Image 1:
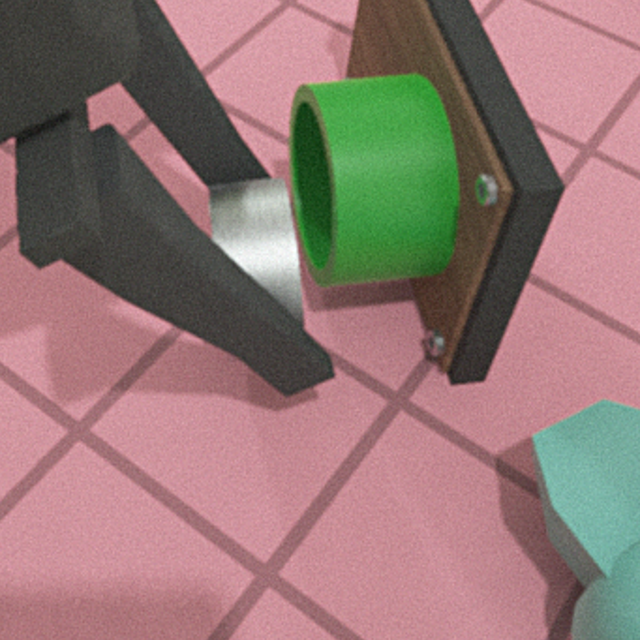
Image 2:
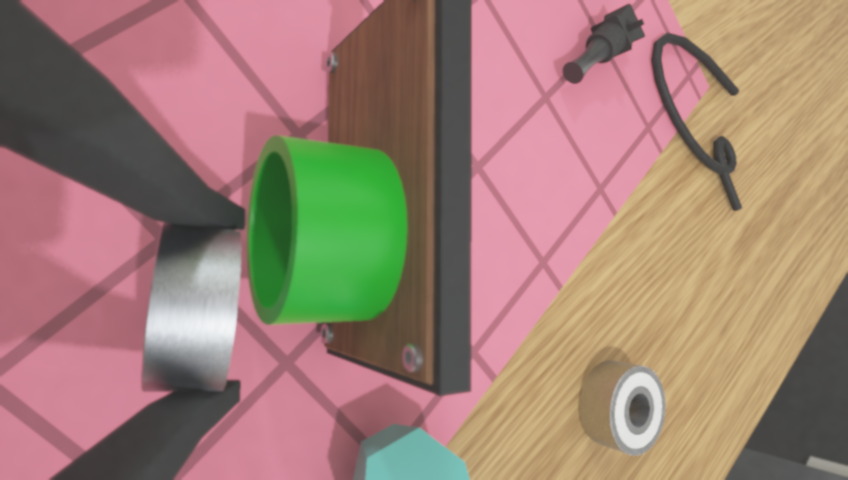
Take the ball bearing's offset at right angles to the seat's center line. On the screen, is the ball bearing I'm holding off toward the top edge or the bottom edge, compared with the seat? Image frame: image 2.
bottom
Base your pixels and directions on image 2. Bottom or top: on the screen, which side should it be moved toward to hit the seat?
top
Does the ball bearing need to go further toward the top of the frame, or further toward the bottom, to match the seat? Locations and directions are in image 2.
Further toward the top
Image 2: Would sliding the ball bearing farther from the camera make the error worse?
Yes
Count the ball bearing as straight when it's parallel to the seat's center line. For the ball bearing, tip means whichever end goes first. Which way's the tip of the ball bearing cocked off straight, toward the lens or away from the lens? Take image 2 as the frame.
Toward
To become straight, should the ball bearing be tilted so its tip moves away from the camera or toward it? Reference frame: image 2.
It should be tilted so its tip moves away from the camera.
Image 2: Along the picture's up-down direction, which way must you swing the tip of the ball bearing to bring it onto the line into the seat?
Upward
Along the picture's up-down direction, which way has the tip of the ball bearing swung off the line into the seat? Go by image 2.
Downward
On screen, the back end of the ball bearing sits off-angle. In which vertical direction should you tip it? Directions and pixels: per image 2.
Down
